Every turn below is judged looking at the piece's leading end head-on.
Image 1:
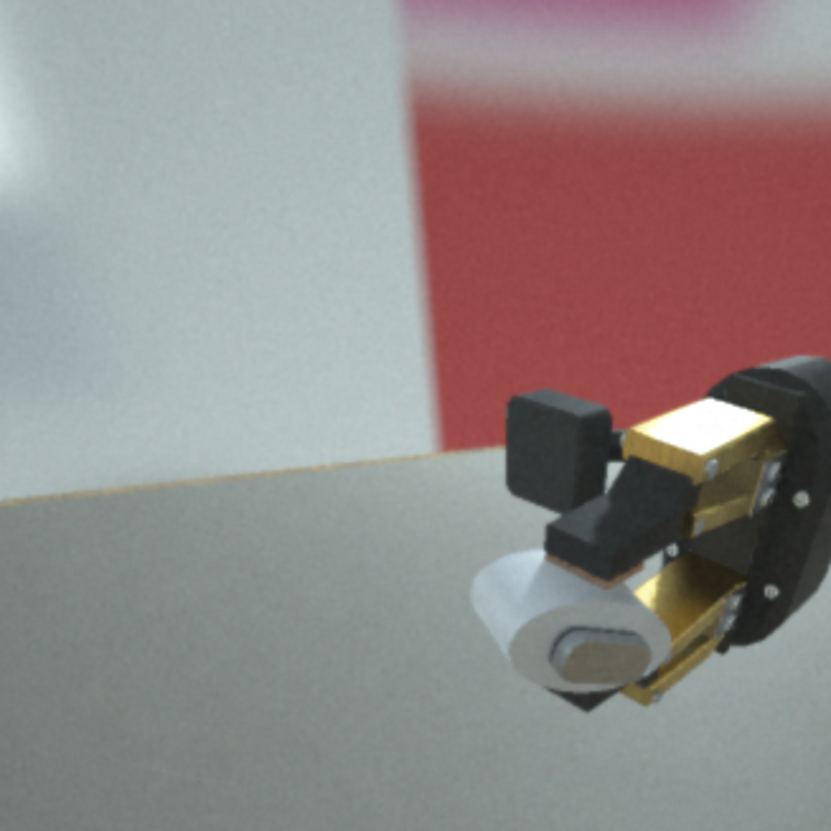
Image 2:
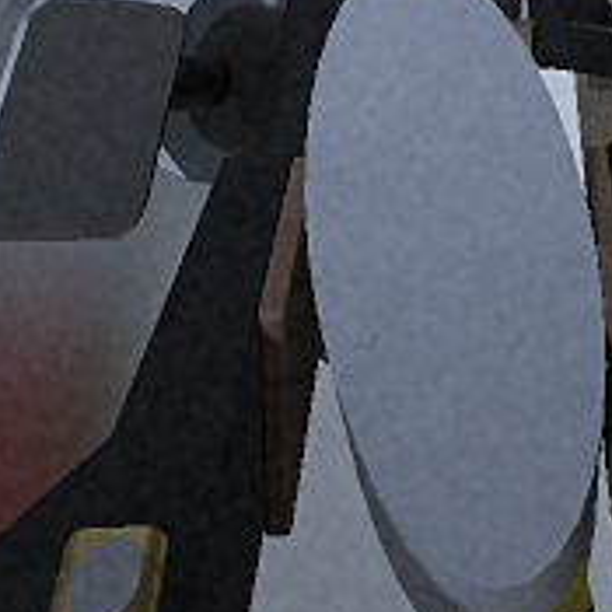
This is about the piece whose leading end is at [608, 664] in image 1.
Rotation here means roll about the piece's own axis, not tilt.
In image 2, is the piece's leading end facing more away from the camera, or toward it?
Away
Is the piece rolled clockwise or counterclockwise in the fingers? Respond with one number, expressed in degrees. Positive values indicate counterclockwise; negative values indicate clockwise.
-16
